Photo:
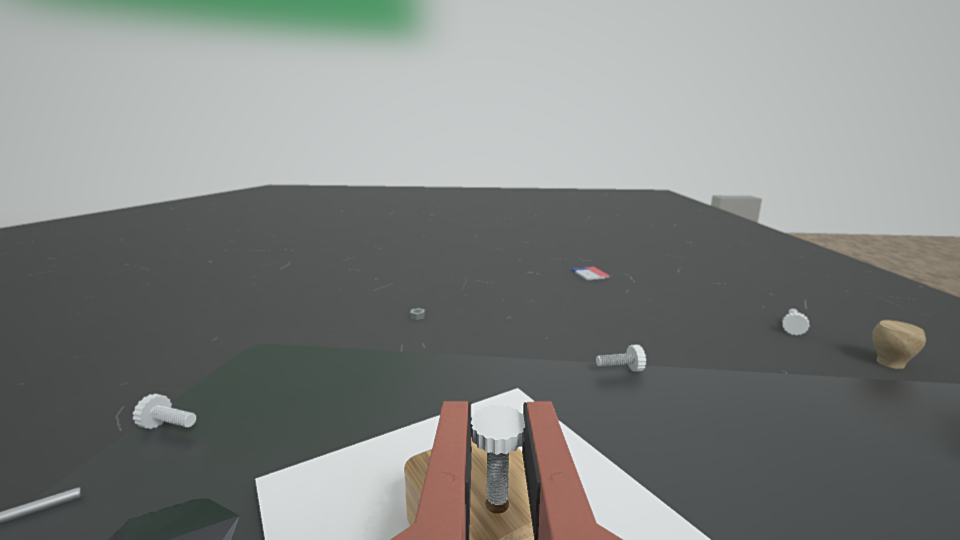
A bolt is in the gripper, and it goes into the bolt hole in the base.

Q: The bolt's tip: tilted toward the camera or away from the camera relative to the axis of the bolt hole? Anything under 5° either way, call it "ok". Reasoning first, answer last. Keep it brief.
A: Tip at (497, 496)
20 mm back along its center line: (498, 435)
If it were straight, that would be at (498, 434)
The difference has a component of 1.2 px toward the camera
At about 2.47 px/mm, that's 1.2 / 2.47 = 0.5 mm
Its top leans asin(0.5 / 20) = 1° that way, so its tip points away from the camera
Final answer: ok

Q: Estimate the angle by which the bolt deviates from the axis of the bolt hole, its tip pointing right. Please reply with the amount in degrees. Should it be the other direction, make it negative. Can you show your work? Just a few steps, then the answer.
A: Tip at (497, 496)
20 mm back along its center line: (498, 435)
If it were straight, that would be at (498, 434)
The difference has a component of 0.1 px right
At about 3.86 px/mm, that's 0.1 / 3.86 = 0.0 mm
Its top leans asin(0.0 / 20) = 0° that way
Final answer: 0

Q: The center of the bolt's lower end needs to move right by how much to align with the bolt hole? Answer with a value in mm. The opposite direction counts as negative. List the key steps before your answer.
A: Tip at (497, 496), bolt hole at (497, 503)
Gap along the axis ≈ 2.9 mm
Pushed straight in, it lands at (497, 505)
Its miss has a component of 0.0 px right
Scale that way ≈ 3.64 px/mm
Offset = 0.0 / 3.64 = 0.0 mm
Final answer: 0.0

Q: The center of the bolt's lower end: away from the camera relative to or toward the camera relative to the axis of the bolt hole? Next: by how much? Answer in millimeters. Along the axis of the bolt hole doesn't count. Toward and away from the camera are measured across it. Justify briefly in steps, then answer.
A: Tip at (497, 496), bolt hole at (497, 503)
Gap along the axis ≈ 2.9 mm
Pushed straight in, it lands at (497, 505)
Its miss has a component of 1.7 px toward the camera
Scale that way ≈ 2.89 px/mm
Offset = 1.7 / 2.89 = 0.6 mm
Final answer: toward, 0.6 mm

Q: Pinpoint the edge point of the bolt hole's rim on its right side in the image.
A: (509, 504)

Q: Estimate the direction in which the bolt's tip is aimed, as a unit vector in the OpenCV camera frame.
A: [0.00, 0.95, 0.30]

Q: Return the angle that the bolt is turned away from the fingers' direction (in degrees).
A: 88°

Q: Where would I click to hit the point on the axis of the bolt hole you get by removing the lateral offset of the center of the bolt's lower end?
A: (497, 495)
